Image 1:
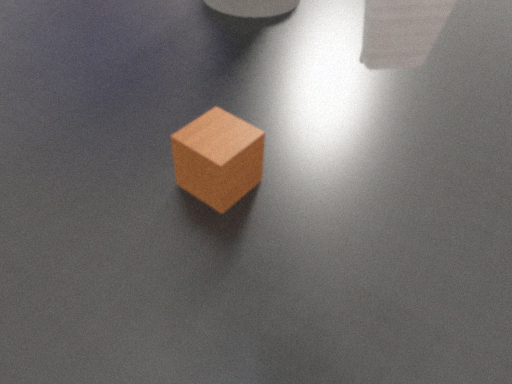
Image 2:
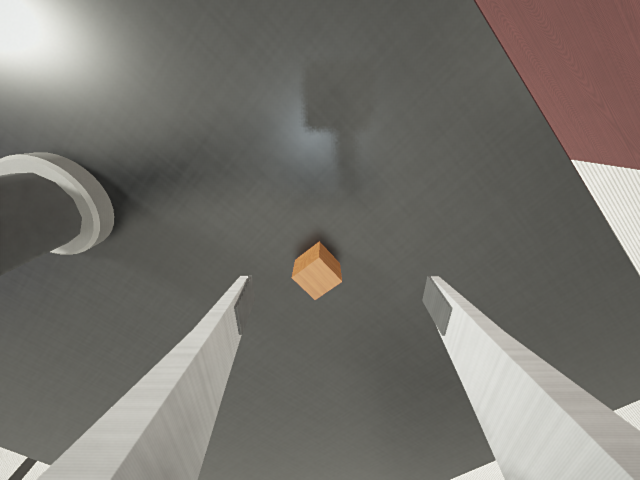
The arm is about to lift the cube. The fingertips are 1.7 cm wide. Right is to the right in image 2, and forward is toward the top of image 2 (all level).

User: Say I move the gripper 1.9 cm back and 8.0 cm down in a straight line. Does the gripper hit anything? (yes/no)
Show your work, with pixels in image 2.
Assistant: Path of the gripper's tip: (338, 287) to (332, 252)
Height above the table: 10.5 cm to 2.5 cm
Nothing is in the way.
Answer: no
